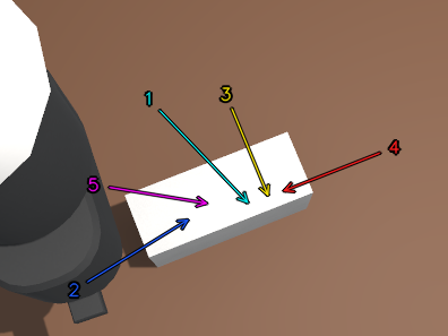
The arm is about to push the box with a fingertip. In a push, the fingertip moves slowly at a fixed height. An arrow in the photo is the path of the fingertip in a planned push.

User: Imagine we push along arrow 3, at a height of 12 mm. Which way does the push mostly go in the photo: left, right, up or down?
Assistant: down

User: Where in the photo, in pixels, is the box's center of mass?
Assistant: (220, 202)

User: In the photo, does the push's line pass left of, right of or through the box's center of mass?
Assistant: Right of it

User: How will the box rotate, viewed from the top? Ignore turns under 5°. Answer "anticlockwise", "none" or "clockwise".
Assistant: clockwise
